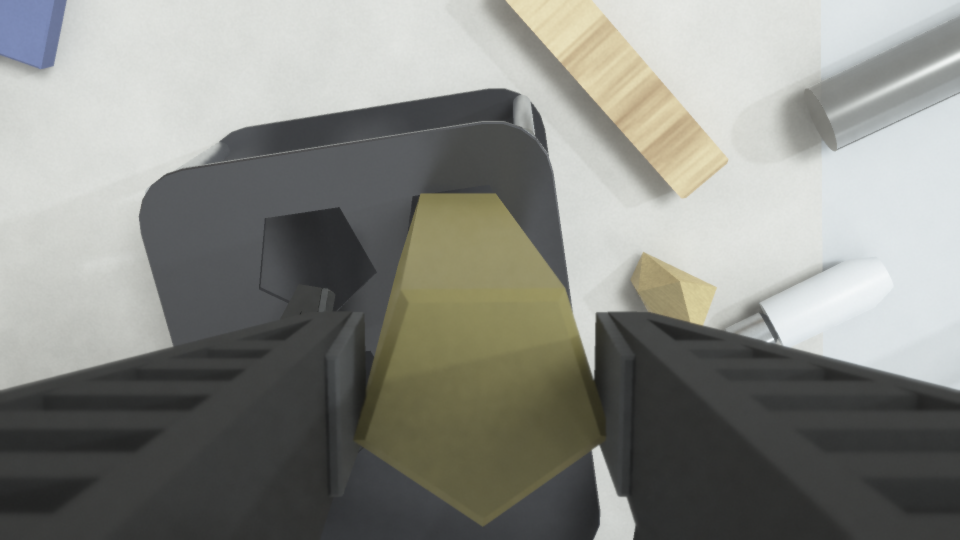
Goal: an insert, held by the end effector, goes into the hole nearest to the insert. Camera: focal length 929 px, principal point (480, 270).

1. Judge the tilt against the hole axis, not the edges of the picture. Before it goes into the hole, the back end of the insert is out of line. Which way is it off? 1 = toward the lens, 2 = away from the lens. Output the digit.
1

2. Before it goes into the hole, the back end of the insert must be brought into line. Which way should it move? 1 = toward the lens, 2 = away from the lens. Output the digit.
2

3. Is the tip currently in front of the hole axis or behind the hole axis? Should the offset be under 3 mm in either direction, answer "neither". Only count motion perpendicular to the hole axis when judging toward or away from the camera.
neither

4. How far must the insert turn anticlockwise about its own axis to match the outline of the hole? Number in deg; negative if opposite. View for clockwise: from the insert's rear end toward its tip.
9.2

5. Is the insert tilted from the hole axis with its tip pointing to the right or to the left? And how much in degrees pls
2.7° left
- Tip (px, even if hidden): (458, 244)
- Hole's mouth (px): (459, 241)
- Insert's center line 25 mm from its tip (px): (460, 261)
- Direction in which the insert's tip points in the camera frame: [-0.05, -0.17, 0.99]
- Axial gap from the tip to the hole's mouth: 3.8 mm
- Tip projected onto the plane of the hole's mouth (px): (459, 239)
